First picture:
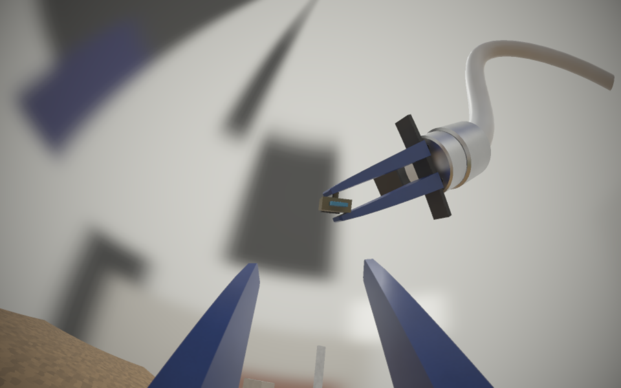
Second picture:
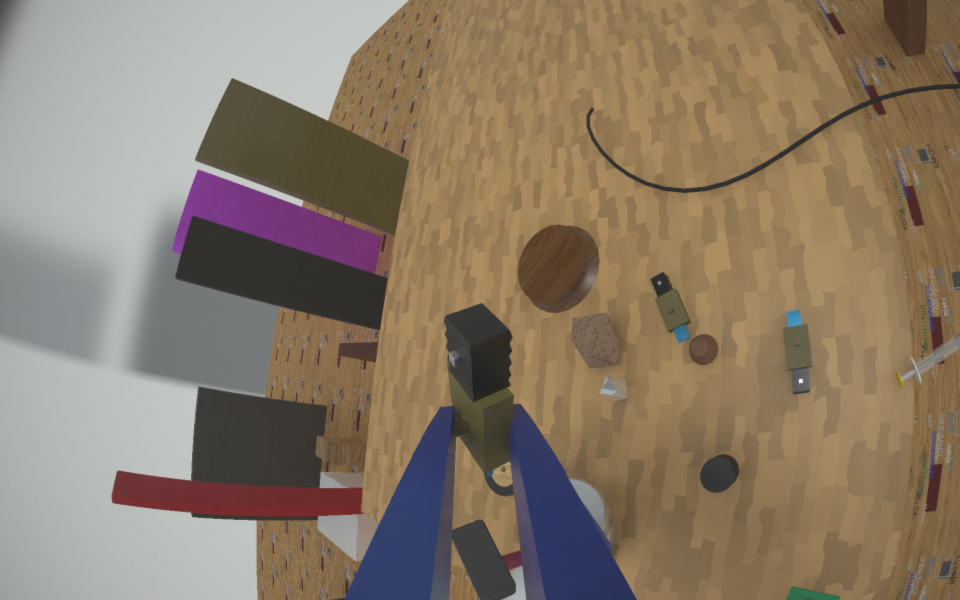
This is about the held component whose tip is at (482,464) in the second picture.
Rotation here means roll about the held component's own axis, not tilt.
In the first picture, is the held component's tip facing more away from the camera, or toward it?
toward

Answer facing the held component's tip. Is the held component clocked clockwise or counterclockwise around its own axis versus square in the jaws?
clockwise

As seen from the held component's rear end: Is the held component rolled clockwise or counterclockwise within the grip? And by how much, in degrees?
counterclockwise, 28.1°
